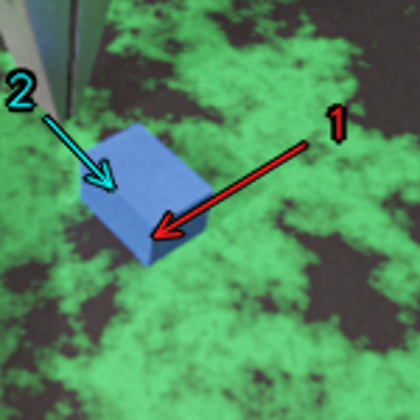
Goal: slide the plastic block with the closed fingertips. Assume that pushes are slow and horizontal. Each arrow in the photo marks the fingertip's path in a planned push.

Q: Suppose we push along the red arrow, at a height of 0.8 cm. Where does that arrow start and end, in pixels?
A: From (304, 145) to (155, 236)

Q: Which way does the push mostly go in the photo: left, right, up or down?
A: left

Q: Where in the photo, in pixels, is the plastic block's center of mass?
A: (143, 193)

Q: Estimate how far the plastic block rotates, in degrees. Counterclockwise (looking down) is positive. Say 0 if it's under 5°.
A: -47
